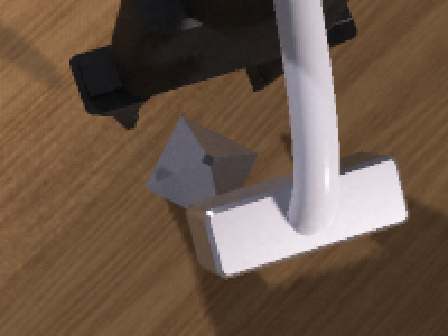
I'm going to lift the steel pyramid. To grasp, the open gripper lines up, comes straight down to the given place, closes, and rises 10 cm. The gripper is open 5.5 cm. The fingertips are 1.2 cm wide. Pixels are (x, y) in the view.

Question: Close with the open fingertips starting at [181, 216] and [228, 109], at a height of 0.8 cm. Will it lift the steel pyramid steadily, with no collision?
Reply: No.
